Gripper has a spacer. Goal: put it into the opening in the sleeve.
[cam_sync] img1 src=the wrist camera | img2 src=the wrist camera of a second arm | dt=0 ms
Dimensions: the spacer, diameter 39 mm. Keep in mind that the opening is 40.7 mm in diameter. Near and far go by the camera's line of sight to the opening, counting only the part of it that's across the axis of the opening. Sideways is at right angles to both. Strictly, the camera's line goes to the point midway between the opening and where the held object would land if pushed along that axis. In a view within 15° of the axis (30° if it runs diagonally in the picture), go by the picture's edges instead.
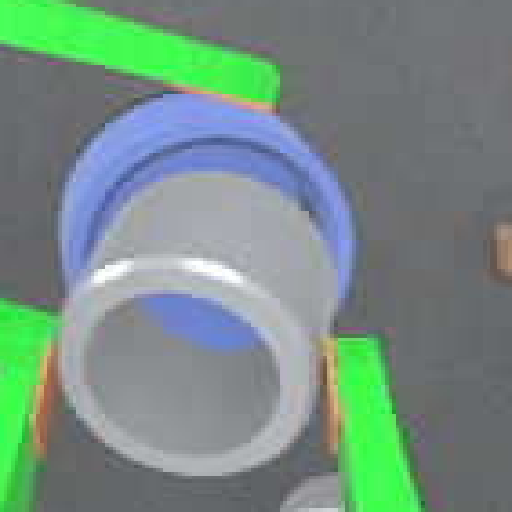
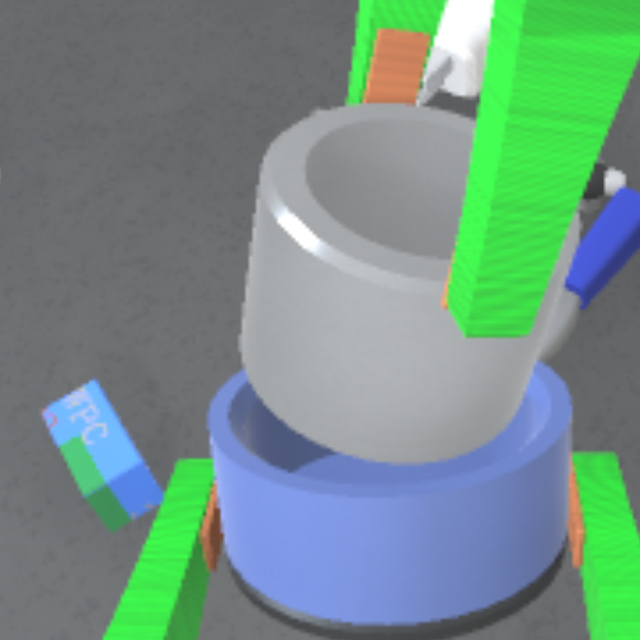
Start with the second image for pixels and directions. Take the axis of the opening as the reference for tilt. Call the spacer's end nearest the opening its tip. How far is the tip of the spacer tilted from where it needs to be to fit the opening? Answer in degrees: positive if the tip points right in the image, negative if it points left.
-12°

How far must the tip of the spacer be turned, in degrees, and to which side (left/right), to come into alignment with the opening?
12 degrees, right

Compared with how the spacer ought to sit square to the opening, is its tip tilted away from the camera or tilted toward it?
Away from the camera

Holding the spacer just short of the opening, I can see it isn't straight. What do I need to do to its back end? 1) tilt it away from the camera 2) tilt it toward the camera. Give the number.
1

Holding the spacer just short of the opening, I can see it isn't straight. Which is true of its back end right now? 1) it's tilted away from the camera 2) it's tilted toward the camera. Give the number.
2
